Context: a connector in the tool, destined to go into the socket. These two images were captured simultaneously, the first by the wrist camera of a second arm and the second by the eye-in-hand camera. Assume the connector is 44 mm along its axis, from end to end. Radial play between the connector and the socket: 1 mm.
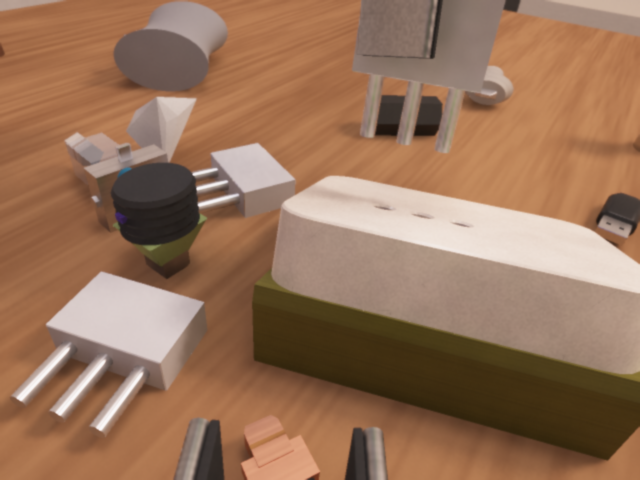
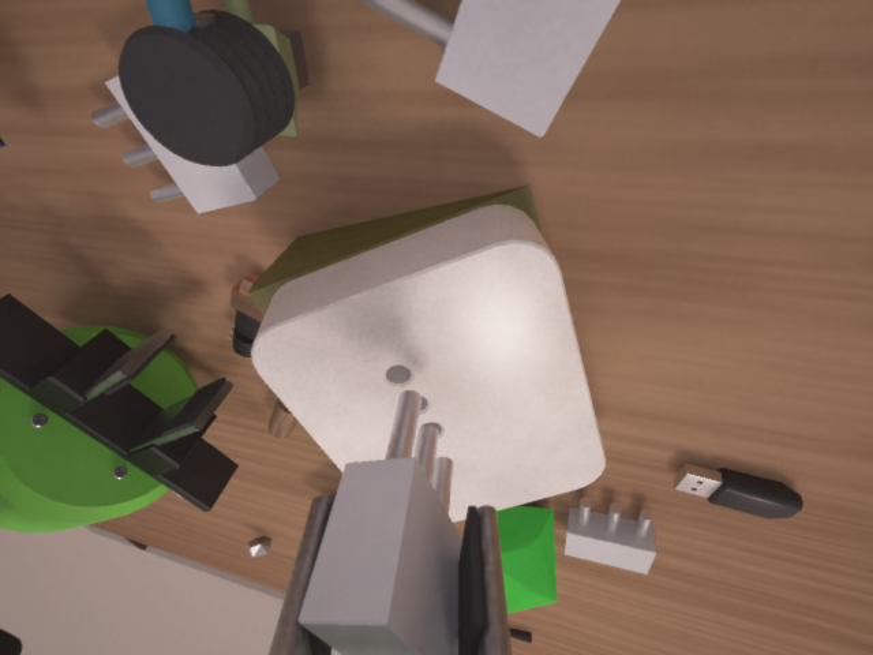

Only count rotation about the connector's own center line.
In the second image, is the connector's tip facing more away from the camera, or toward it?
Away
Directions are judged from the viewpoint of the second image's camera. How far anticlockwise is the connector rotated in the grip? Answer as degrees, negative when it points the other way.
21
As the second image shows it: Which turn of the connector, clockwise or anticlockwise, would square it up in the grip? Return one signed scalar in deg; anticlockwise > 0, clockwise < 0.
-21
